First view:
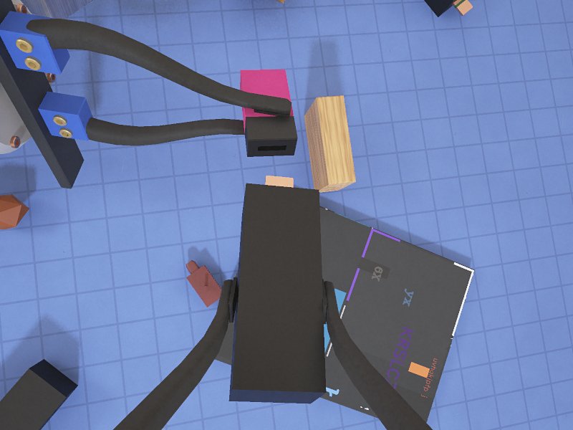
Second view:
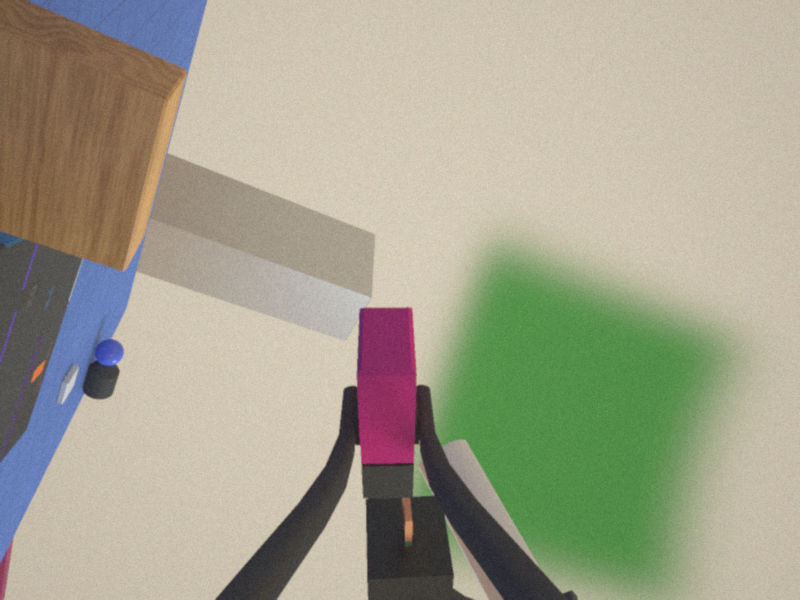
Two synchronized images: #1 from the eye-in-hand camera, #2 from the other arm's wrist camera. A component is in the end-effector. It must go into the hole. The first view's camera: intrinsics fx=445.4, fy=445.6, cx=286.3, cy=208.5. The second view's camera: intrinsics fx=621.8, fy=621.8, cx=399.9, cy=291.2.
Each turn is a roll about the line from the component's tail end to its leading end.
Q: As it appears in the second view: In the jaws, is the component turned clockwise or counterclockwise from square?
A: Counterclockwise

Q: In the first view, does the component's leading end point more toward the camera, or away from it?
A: Away
